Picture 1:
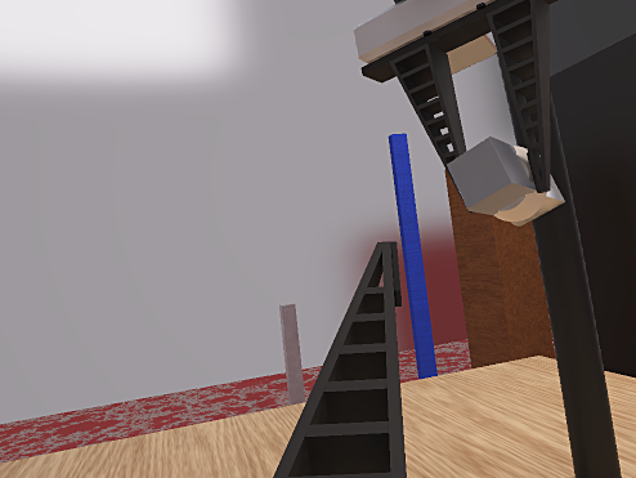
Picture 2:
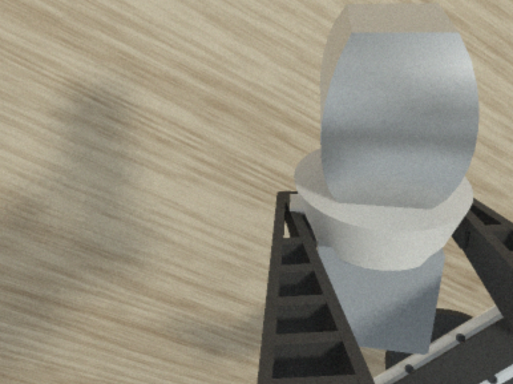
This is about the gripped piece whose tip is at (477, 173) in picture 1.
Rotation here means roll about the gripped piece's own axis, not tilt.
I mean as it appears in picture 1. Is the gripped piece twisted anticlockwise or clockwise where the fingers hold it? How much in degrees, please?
anticlockwise, 14°

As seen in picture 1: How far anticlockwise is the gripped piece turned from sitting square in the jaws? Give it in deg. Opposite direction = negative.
+14

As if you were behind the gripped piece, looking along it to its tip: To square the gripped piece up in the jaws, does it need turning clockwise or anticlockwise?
anticlockwise

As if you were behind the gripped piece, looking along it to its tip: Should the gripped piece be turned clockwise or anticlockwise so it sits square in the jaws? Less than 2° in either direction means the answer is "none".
anticlockwise

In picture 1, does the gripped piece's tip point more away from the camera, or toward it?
toward
